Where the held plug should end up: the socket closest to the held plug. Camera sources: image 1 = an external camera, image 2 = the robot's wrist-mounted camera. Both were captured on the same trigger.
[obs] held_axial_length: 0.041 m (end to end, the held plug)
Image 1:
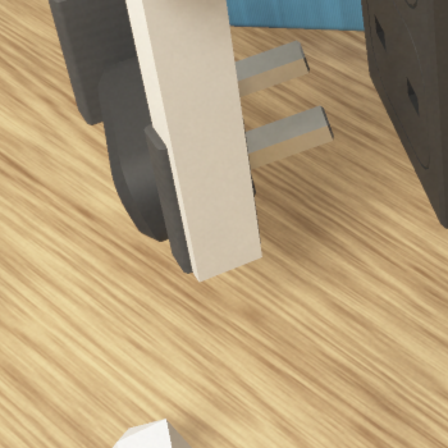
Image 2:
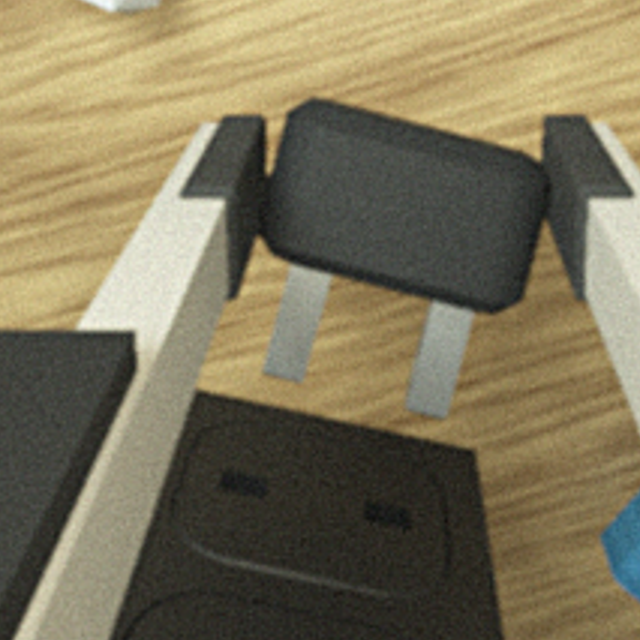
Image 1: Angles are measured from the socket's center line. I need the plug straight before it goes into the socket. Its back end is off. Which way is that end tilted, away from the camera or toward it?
Away from the camera.

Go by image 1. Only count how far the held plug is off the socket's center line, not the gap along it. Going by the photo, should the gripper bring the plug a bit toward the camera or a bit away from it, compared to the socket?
A bit toward the camera, 3.2 mm.

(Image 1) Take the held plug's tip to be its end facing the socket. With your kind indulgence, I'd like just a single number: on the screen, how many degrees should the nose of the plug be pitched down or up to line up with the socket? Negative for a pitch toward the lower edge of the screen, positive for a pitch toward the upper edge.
-6°

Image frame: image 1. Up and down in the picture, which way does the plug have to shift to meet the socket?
Up

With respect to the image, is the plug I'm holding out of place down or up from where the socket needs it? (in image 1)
down

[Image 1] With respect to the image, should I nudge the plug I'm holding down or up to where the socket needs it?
up
